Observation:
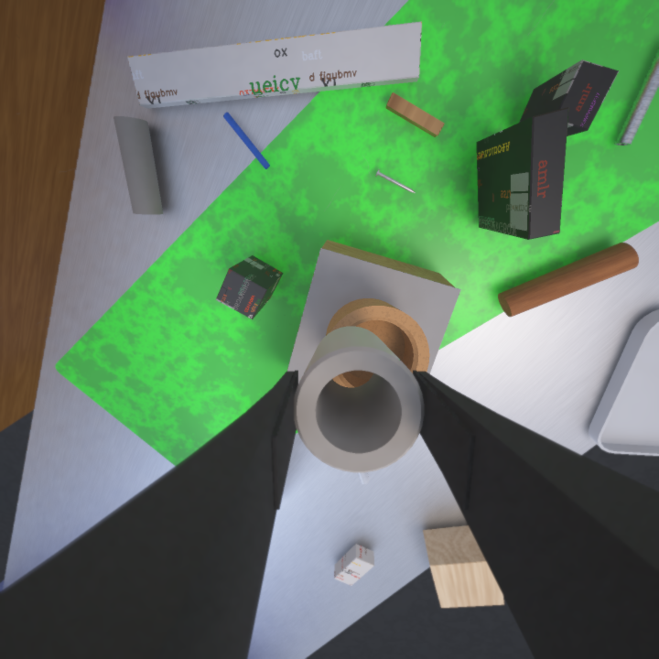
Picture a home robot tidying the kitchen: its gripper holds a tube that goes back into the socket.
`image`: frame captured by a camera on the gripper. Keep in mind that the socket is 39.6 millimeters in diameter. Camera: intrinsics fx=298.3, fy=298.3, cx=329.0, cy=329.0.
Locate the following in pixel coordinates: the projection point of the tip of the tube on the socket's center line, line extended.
[379, 364]

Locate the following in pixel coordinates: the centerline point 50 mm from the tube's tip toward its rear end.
[356, 397]

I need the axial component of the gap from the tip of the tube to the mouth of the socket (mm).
10.7 mm

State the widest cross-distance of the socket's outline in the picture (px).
77 px

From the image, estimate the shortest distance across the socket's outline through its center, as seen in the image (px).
73 px

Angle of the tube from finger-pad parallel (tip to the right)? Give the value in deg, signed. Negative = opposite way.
2.3

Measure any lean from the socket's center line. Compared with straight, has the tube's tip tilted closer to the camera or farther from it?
Farther from the camera.

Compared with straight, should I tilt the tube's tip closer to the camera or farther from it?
Closer to the camera.

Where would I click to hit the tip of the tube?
[351, 363]

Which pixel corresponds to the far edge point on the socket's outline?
[387, 392]

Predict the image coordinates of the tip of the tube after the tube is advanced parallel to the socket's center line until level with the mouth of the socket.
[349, 357]

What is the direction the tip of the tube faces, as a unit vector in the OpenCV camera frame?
[0.04, -0.10, 0.99]

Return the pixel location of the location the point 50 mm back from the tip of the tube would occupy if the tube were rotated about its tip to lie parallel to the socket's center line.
[359, 411]

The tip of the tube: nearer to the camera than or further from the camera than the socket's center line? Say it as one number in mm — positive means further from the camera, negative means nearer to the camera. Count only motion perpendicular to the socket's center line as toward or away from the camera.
-4.8

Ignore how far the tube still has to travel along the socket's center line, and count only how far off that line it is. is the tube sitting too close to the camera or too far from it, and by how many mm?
too close to the camera, 4.8 mm

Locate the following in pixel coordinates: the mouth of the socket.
[376, 358]

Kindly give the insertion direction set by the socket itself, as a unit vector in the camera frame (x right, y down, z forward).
[0.02, -0.19, 0.98]

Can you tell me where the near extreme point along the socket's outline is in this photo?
[364, 322]
